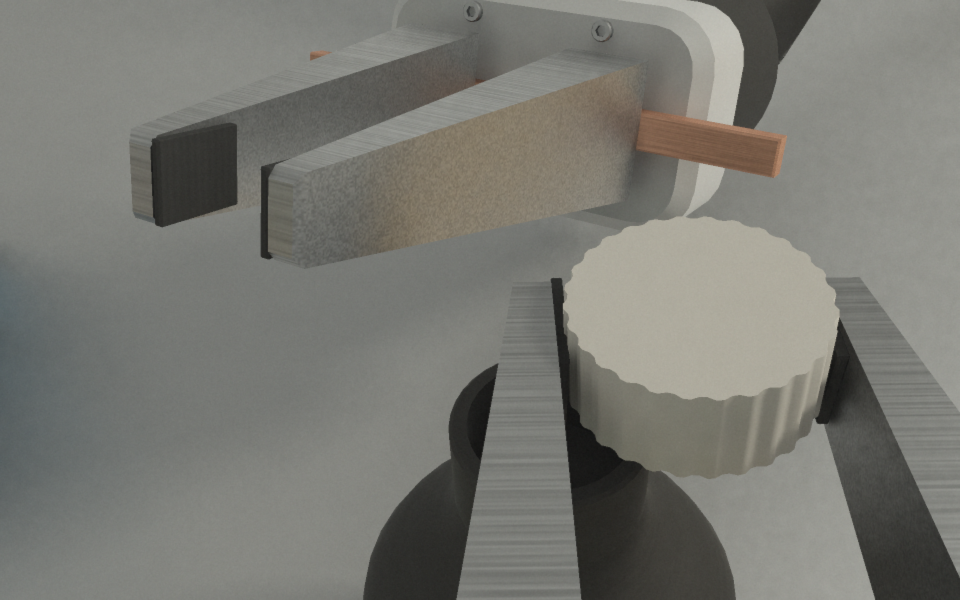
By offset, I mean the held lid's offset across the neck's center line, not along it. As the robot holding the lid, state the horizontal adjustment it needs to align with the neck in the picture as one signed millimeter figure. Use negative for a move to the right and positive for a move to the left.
+21 mm
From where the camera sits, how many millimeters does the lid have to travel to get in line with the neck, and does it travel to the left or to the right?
21 mm, to the left
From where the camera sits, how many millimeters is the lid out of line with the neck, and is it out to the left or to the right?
21 mm, to the right
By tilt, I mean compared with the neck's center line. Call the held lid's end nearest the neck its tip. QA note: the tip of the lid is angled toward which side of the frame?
Right
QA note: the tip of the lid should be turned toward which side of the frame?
Left
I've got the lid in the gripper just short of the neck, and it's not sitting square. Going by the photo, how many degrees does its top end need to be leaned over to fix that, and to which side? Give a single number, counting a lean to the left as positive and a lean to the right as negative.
-2°
